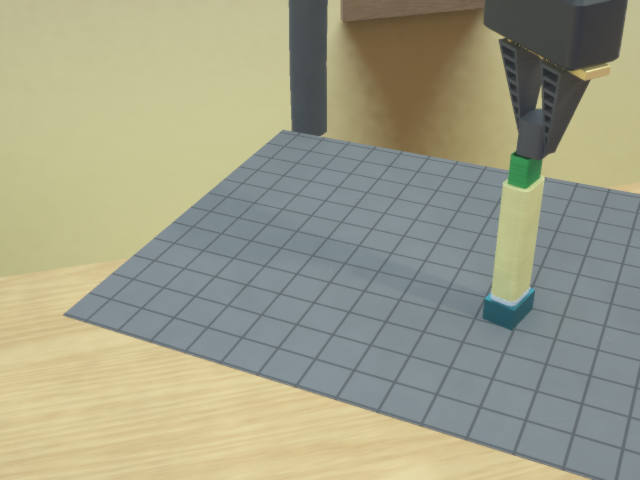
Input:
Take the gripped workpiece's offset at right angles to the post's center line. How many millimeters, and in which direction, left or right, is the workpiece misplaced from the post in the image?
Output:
5.3 mm, right
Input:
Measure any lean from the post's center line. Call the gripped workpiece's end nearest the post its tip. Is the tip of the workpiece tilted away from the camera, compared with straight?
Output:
No
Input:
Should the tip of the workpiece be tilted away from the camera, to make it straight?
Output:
Yes
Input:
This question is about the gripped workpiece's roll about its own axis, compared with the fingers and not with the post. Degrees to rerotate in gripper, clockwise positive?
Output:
+29°
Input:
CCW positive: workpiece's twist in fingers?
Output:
+29°
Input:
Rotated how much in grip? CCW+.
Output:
+29°
